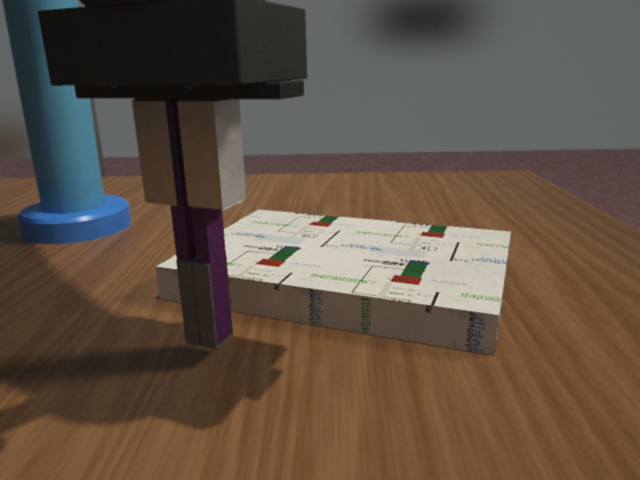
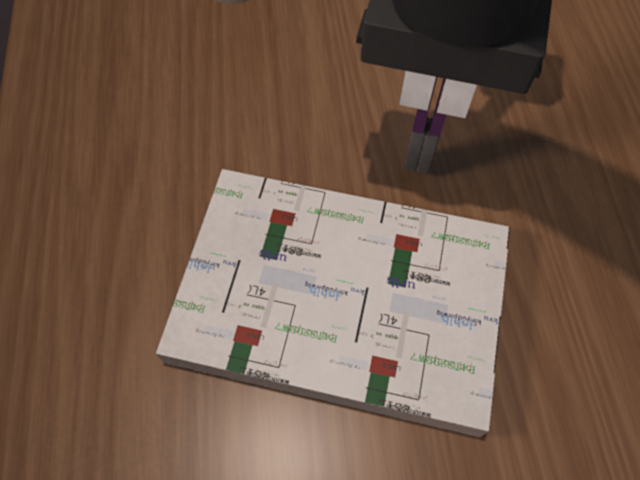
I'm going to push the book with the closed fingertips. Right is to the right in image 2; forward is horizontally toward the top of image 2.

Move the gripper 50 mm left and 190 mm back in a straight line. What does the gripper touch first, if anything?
The book
